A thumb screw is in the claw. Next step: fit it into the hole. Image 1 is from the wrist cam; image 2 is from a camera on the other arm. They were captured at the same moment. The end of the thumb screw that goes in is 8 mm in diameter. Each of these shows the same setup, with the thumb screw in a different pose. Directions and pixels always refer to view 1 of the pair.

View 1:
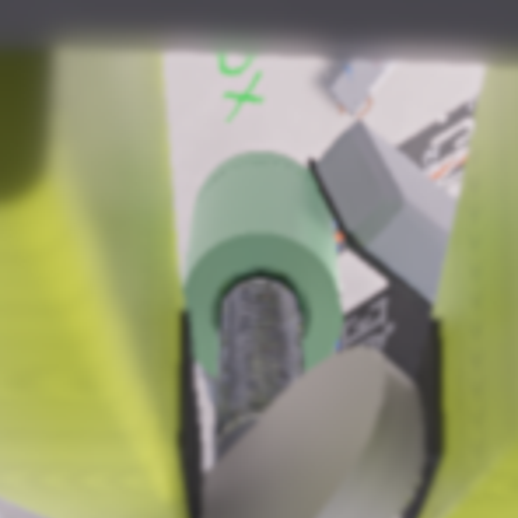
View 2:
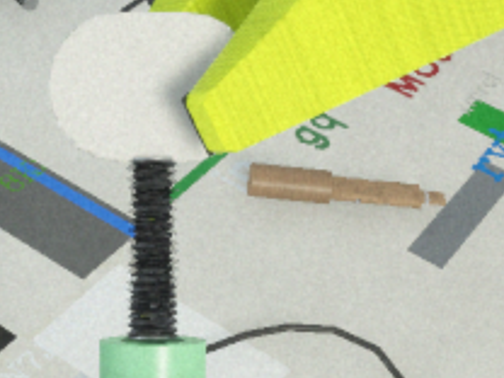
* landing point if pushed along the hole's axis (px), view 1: (261, 316)

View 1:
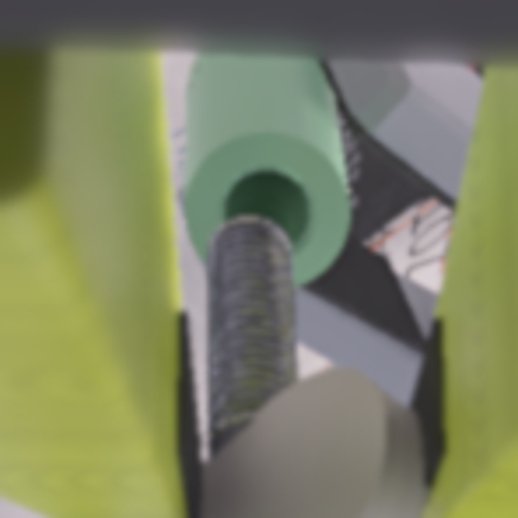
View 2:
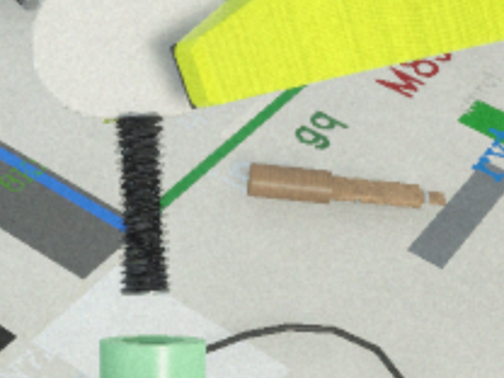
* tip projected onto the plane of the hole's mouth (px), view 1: (247, 214)

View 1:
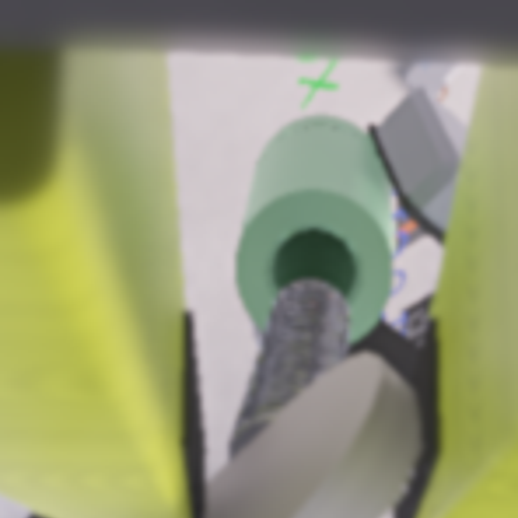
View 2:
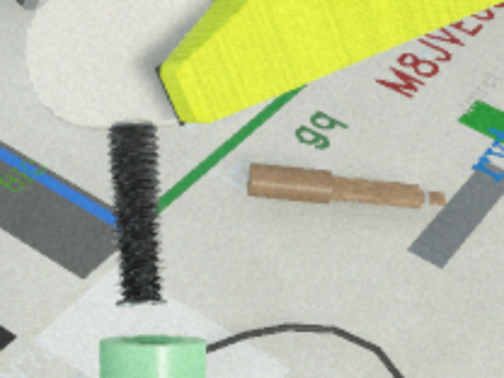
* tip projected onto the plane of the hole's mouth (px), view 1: (313, 296)

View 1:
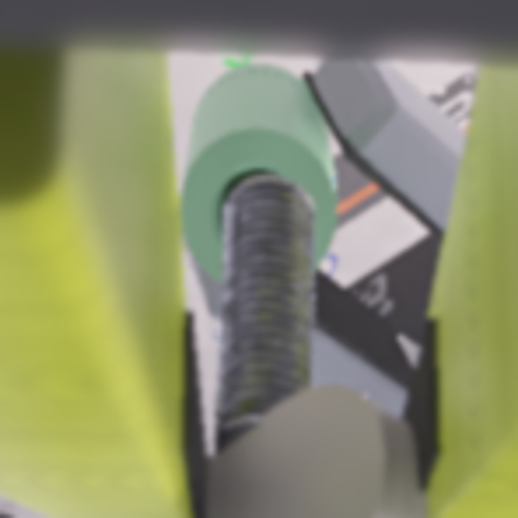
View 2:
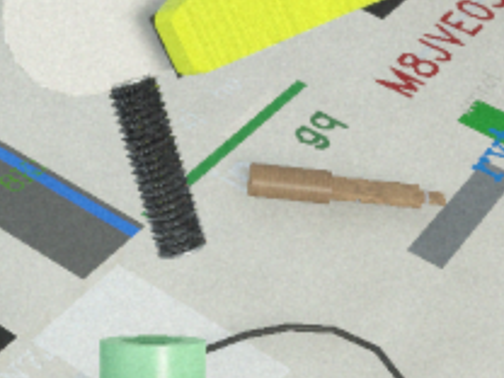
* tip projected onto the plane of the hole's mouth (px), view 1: (270, 162)
